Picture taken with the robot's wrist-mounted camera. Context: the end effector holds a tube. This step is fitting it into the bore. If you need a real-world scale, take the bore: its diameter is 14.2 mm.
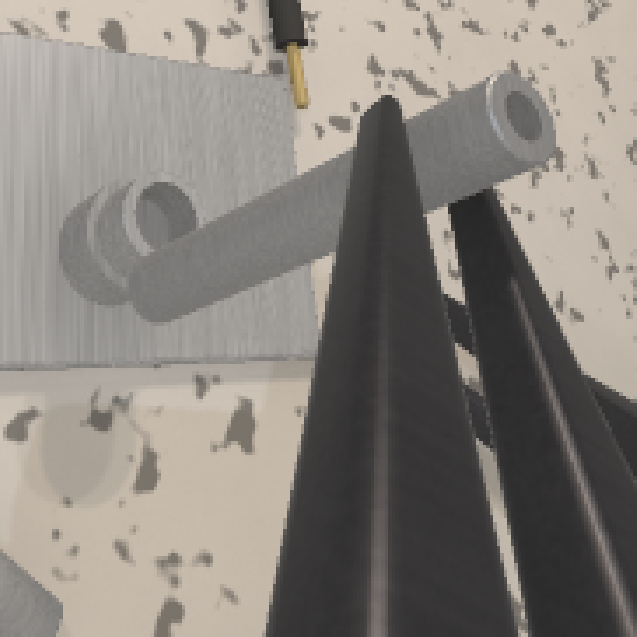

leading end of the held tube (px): (158, 288)
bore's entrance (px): (166, 216)
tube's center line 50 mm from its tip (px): (334, 205)
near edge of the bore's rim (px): (139, 230)
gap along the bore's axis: 9.4 mm
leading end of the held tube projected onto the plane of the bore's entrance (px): (131, 300)
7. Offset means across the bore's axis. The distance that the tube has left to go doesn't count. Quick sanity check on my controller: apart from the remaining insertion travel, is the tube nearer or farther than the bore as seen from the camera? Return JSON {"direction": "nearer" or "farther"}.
{"direction": "nearer"}
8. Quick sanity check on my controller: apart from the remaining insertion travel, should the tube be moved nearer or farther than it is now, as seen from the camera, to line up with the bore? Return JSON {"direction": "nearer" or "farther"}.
{"direction": "farther"}
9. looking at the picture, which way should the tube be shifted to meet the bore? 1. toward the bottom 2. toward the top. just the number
2
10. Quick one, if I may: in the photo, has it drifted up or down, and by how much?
Down, 10.8 mm
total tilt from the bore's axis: 0°
